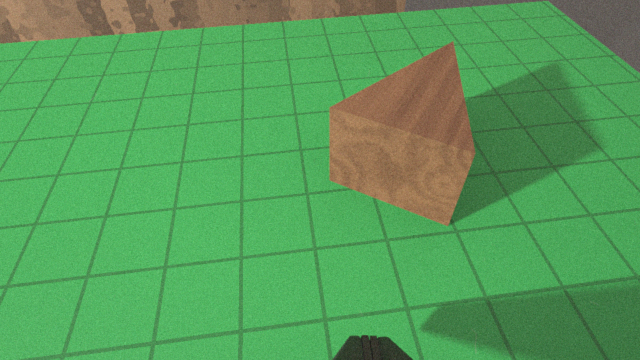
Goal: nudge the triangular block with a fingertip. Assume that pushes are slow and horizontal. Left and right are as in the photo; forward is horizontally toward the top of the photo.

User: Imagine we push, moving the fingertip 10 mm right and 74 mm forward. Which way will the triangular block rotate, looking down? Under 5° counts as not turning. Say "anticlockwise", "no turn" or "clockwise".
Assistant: clockwise

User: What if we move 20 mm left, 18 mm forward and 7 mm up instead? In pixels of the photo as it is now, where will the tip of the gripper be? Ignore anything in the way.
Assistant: (301, 277)

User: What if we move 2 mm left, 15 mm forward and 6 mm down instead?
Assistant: (358, 304)
